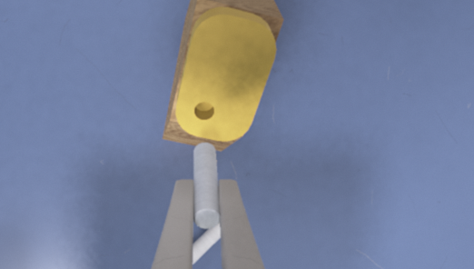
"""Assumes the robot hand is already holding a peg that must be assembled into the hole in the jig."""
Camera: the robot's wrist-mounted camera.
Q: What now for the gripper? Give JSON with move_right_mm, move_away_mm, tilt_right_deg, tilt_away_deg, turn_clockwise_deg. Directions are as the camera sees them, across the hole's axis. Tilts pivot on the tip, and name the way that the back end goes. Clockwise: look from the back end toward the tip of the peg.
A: {"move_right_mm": 0.0, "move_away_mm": 0.0, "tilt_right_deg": -1, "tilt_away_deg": 0, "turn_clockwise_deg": 0}
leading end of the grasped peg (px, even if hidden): (204, 151)
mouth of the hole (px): (204, 111)
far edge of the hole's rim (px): (204, 120)
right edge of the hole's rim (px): (214, 110)
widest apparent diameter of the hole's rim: 20 px
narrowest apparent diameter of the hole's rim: 18 px
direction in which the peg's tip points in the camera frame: [-0.01, -0.60, 0.80]
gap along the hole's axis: 31 mm
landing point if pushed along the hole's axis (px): (204, 111)
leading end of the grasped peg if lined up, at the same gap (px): (204, 151)
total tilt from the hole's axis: 1°
